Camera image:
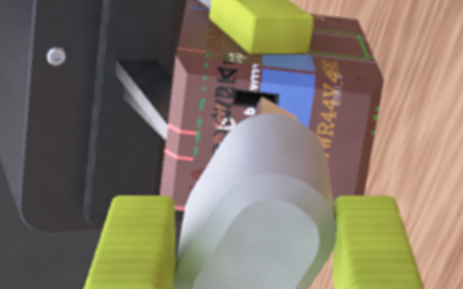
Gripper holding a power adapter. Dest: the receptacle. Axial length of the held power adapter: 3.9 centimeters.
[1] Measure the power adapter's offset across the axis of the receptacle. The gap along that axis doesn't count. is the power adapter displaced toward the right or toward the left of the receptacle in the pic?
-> toward the right
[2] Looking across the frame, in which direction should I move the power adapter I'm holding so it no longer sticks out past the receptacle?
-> To the left.
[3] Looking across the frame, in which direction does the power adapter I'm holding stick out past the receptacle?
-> To the right.
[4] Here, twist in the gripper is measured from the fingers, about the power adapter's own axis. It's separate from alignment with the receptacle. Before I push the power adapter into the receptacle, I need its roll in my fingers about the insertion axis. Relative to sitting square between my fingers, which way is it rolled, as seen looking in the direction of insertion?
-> Clockwise
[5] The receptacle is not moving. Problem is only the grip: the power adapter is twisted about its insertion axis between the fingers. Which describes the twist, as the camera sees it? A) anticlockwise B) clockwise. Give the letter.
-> B
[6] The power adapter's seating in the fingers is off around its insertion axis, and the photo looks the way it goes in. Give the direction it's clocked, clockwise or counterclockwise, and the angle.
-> clockwise, 30°
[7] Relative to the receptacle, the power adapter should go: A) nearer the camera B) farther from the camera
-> B
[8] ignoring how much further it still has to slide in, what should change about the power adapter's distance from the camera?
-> make it farther
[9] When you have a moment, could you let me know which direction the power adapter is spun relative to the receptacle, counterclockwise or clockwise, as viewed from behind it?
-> Clockwise
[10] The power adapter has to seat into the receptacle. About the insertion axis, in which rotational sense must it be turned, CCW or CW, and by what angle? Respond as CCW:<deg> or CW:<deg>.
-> CCW:23
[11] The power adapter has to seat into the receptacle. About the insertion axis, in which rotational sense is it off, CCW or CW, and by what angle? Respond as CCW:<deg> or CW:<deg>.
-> CW:23
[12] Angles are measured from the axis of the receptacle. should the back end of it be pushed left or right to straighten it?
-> right
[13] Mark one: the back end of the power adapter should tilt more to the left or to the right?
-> right
